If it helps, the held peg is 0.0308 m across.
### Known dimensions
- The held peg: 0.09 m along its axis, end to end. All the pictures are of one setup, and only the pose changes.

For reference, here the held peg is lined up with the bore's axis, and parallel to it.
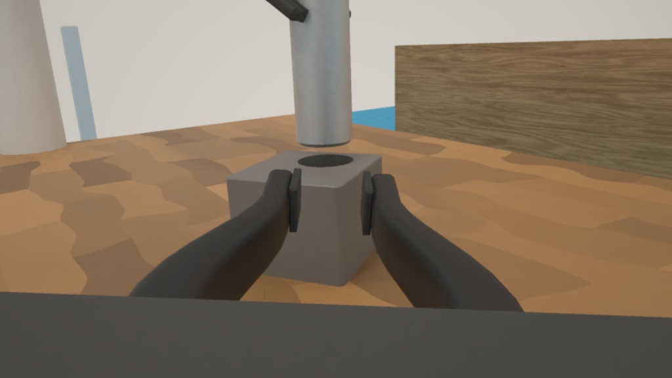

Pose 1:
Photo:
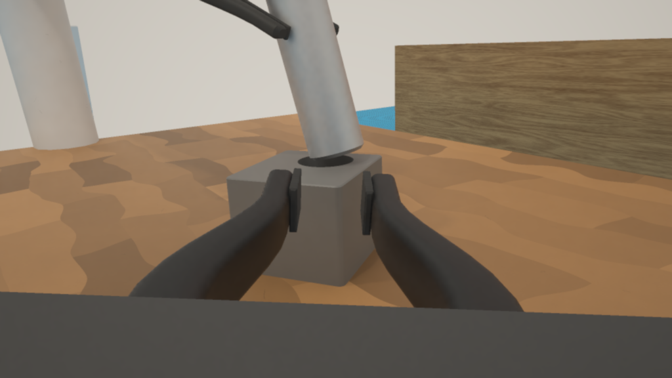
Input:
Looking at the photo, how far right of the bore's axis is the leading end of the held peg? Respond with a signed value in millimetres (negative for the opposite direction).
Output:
6.9
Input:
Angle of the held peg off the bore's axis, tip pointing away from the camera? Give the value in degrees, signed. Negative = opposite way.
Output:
-6
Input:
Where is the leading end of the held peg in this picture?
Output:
(337, 153)
